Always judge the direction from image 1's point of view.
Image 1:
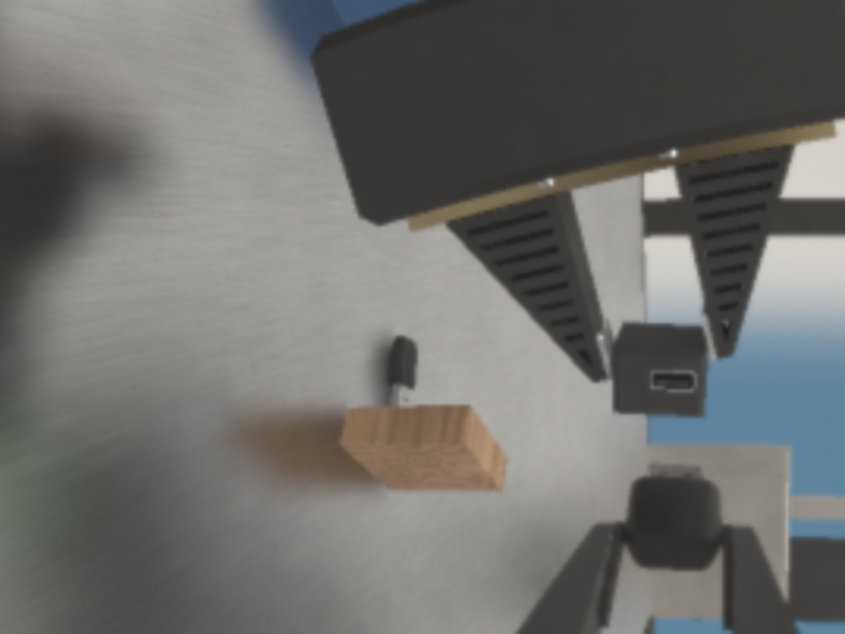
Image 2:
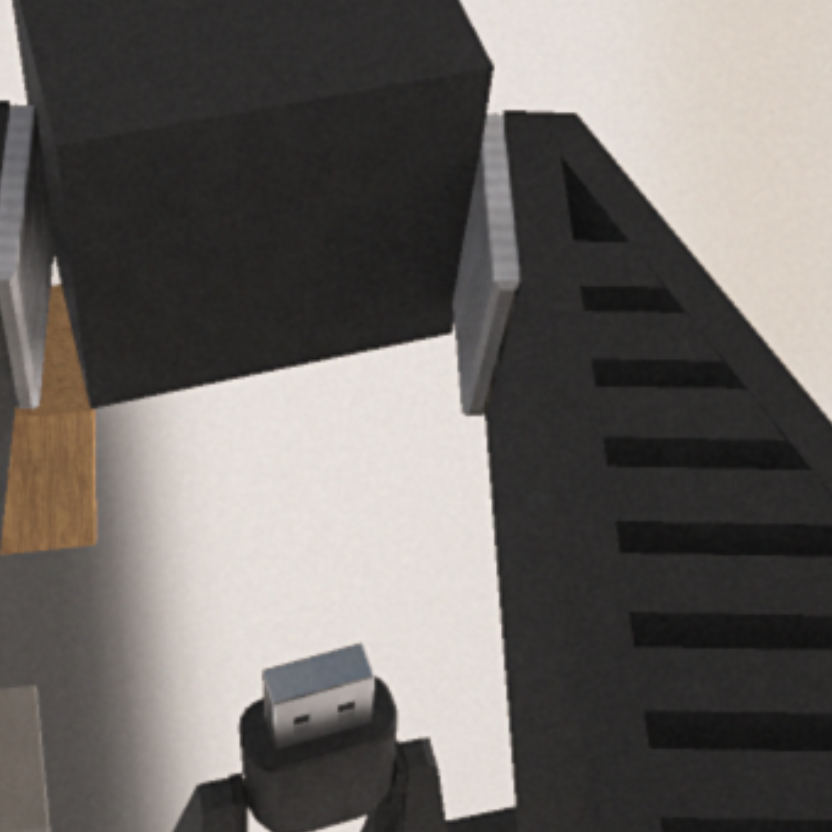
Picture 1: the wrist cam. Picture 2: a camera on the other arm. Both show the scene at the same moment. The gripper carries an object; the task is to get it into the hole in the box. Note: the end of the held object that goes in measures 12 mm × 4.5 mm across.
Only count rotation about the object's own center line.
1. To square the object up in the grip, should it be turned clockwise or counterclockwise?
Counterclockwise

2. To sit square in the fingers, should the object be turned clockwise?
No

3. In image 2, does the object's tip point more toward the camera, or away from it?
Toward
